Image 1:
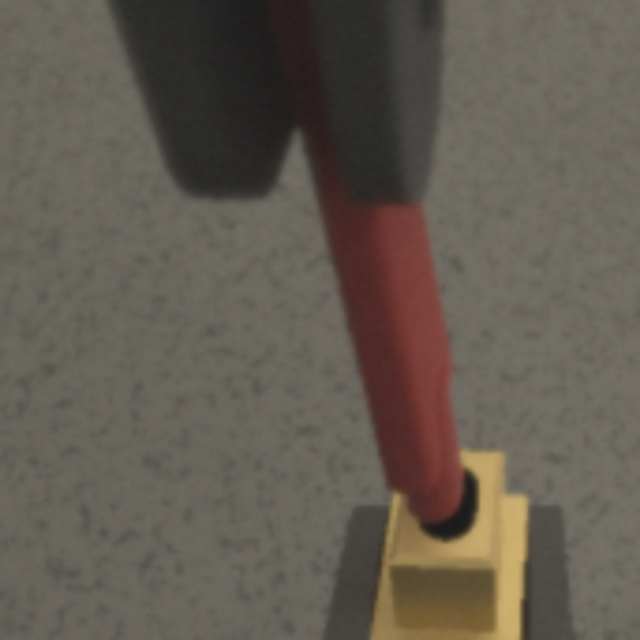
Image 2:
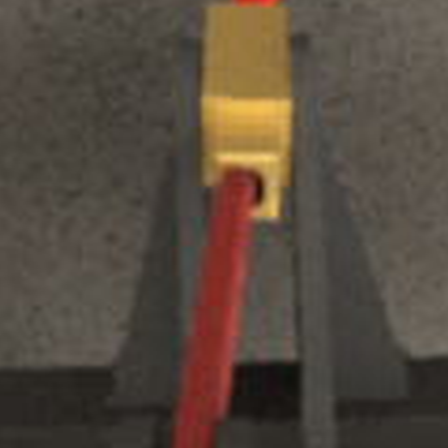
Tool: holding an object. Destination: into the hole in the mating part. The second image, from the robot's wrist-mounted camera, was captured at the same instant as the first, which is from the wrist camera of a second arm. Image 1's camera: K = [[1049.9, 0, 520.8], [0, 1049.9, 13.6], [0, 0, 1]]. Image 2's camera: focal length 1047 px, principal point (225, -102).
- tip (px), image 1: (435, 487)
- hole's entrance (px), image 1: (448, 501)
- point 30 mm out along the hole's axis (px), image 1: (426, 101)
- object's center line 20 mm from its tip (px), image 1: (383, 245)
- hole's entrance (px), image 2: (246, 189)
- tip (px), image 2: (236, 185)
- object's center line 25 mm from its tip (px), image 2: (204, 400)
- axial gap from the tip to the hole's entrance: 0 mm
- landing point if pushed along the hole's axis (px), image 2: (236, 183)
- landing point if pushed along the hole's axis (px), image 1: (435, 489)
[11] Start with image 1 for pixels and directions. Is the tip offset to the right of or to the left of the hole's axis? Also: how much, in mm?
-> left, 1 mm
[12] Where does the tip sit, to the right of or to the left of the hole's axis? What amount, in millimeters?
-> left, 1 mm
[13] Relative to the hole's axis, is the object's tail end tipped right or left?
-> left
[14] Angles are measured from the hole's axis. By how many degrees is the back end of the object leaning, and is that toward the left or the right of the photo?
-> 5°, toward the left.
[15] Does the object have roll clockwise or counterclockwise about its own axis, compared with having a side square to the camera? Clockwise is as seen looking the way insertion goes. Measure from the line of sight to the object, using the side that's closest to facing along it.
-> clockwise
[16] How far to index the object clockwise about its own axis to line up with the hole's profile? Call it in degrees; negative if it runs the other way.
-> 0
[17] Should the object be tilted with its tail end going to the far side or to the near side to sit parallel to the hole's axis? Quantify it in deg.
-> near side, 1°
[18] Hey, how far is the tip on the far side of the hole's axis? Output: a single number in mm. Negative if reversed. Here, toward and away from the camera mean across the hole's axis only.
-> 1
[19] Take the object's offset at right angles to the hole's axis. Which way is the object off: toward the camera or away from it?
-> Away from the camera, 1 mm.
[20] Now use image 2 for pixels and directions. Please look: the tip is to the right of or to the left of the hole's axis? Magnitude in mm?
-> left, 1 mm
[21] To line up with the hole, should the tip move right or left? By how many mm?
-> right, 1 mm
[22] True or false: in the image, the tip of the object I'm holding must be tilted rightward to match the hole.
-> False
